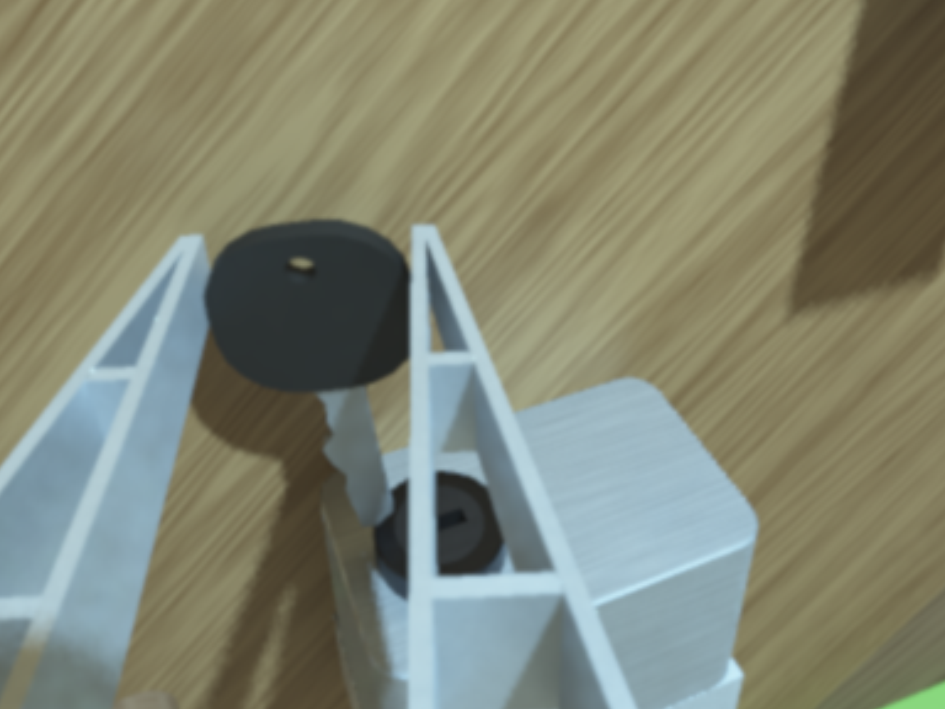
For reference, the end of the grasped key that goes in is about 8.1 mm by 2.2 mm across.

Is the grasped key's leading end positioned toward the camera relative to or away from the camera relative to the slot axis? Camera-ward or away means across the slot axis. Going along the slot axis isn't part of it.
away
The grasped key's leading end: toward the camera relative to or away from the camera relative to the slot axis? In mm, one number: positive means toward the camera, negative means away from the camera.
-2
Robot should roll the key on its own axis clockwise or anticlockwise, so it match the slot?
anticlockwise
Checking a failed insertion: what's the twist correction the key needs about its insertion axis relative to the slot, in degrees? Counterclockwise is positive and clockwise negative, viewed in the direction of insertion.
19°
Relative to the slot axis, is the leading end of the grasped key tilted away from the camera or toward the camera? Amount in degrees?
away, 1 degree
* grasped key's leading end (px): (369, 520)
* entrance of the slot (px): (439, 523)
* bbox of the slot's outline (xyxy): [410, 507, 467, 539]
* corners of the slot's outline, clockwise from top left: (410, 525), (461, 507), (467, 521), (416, 539)
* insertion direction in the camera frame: [0.04, 0.86, 0.50]
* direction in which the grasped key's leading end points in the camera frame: [0.13, 0.84, 0.52]
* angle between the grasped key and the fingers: 88 degrees
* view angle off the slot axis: 37 degrees
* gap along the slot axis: 0 mm
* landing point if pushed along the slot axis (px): (369, 521)
